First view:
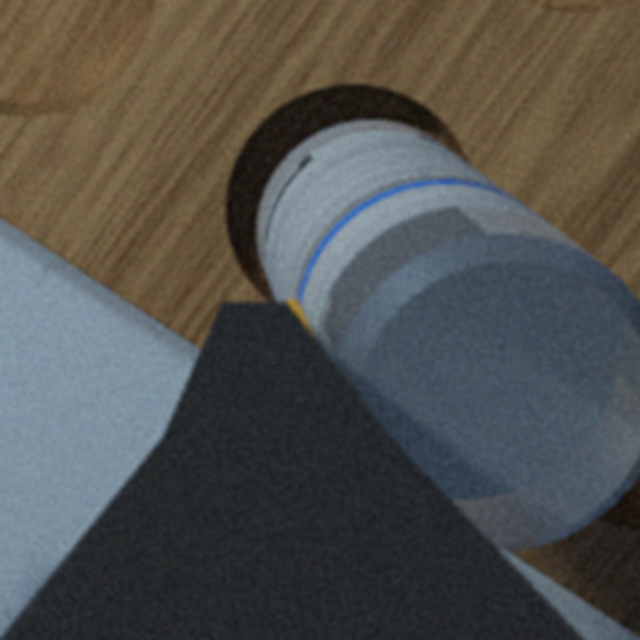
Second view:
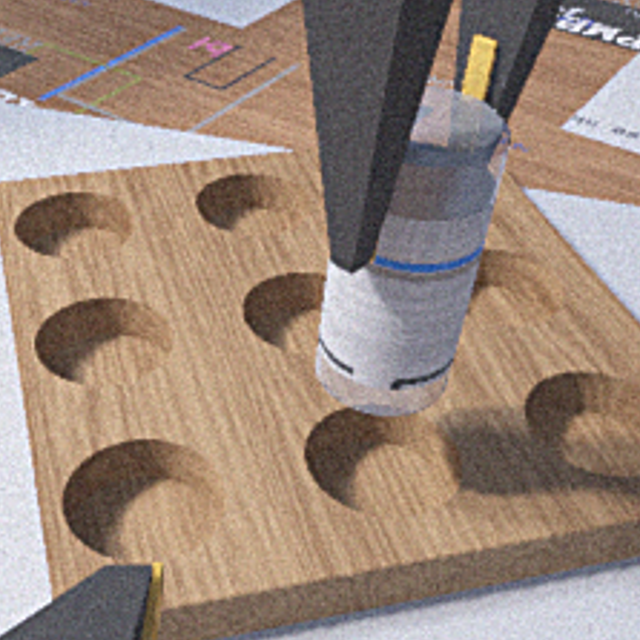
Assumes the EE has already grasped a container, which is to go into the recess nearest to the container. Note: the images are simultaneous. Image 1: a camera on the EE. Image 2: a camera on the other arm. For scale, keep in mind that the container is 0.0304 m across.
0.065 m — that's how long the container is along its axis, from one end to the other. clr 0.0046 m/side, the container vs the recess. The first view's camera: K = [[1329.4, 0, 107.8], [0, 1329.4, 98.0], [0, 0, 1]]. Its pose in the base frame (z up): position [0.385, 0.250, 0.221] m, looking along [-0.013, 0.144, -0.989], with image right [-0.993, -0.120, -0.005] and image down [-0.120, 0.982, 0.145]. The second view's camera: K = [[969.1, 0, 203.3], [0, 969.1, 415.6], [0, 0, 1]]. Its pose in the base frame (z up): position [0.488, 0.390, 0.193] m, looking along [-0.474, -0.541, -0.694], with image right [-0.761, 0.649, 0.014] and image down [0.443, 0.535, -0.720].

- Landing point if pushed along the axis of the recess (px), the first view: (334, 185)

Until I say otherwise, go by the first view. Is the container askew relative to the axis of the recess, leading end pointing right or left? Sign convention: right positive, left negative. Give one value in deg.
0
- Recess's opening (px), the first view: (350, 208)
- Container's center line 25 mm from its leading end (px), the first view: (406, 278)
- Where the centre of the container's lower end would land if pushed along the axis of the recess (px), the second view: (365, 456)
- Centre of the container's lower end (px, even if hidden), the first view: (365, 226)
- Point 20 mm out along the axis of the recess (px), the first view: (374, 239)
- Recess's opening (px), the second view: (382, 457)
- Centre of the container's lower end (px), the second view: (379, 376)

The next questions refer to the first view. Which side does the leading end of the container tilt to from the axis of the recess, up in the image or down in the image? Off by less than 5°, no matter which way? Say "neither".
neither
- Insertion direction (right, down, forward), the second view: [-0.01, 0.72, 0.69]

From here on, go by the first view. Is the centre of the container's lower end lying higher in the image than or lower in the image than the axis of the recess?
Higher

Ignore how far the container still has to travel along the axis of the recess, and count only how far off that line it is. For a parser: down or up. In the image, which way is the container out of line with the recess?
up
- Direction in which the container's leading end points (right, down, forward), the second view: [-0.02, 0.72, 0.69]
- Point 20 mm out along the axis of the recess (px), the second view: (394, 399)

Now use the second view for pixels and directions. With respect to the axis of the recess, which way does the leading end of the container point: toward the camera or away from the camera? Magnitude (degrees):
0°

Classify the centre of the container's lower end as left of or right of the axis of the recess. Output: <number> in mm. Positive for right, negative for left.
-4.4
